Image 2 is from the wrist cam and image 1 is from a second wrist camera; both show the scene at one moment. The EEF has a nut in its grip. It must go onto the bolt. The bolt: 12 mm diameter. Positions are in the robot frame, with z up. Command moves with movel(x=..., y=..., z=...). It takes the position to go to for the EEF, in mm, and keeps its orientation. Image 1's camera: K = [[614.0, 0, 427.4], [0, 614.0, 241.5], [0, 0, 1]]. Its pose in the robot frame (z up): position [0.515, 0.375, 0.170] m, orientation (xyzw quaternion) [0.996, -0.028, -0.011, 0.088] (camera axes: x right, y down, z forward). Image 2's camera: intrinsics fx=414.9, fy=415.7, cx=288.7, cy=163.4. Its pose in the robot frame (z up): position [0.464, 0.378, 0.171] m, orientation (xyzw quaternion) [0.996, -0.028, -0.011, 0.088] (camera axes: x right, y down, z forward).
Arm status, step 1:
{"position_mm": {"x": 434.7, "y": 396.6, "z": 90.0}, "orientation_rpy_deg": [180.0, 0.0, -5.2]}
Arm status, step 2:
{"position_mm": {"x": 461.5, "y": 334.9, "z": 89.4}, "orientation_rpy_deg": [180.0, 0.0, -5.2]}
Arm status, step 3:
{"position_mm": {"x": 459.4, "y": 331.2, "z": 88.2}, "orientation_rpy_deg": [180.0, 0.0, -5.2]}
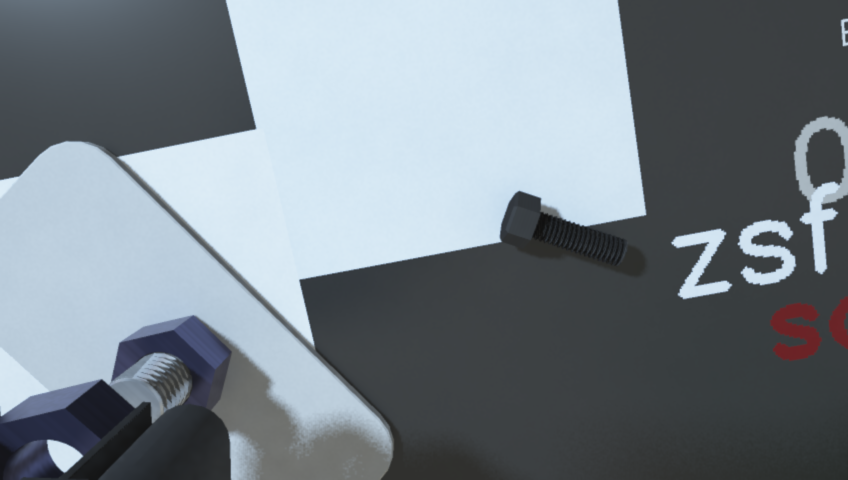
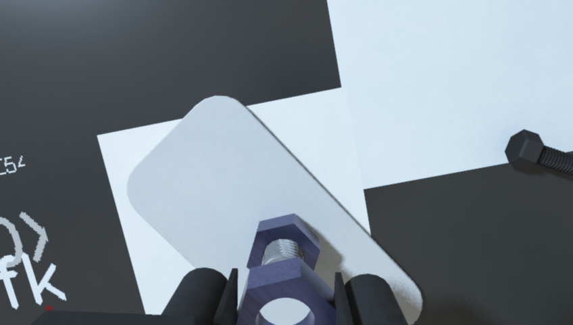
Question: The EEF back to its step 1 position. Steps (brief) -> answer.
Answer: Now at {"x": 459.4, "y": 331.2, "z": 88.2}
Move by {"x": -24.7, "y": 65.4, "z": 1.8}
x: 459.4 - 24.7 = 434.7
y: 331.2 + 65.4 = 396.6
z: 88.2 + 1.8 = 90.0
Final answer: movel(x=434.7, y=396.6, z=90.0)
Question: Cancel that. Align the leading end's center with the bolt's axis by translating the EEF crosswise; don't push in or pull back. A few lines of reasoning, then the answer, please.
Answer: Now at {"x": 459.4, "y": 331.2, "z": 88.2}
Move by {"x": -1.3, "y": -1.4, "z": 0.0}
x: 459.4 - 1.3 = 458.1
y: 331.2 - 1.4 = 329.8
z: 88.2 + 0.0 = 88.2
Final answer: movel(x=458.1, y=329.8, z=88.2)
